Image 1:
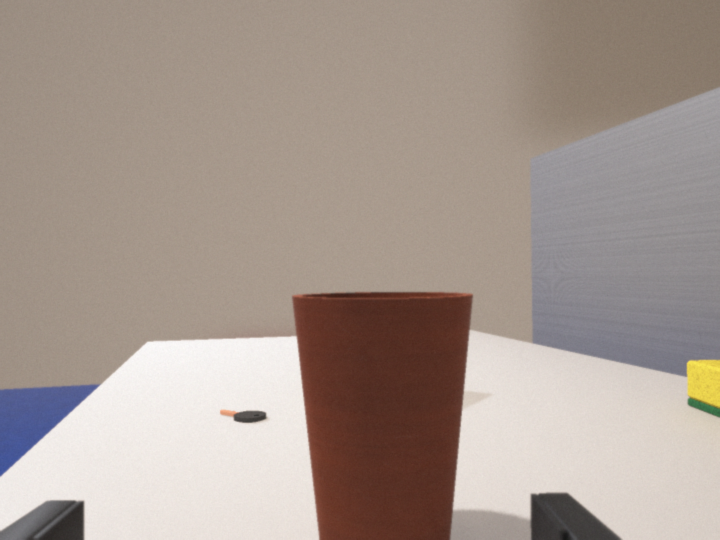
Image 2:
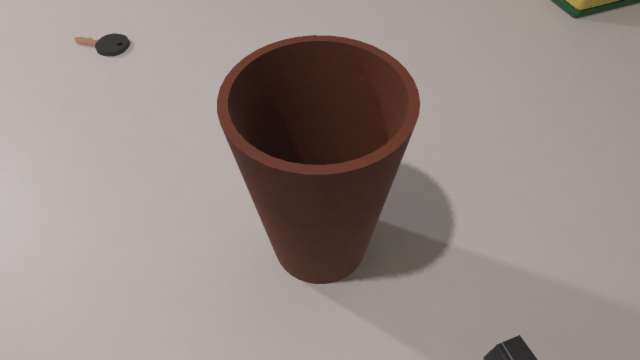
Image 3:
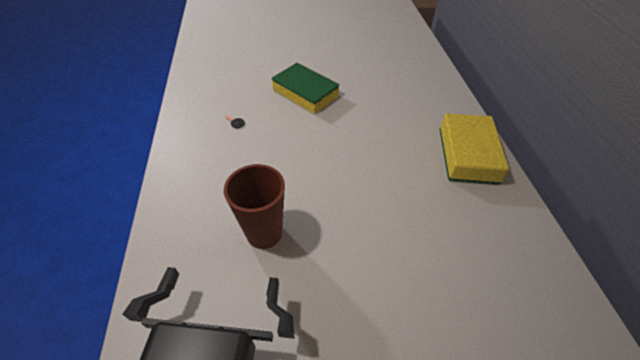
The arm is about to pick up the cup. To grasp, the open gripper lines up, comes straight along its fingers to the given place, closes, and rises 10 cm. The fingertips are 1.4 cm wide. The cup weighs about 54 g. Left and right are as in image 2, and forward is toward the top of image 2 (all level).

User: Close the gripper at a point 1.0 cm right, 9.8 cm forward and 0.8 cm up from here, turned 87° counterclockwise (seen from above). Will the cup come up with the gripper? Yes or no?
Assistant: No
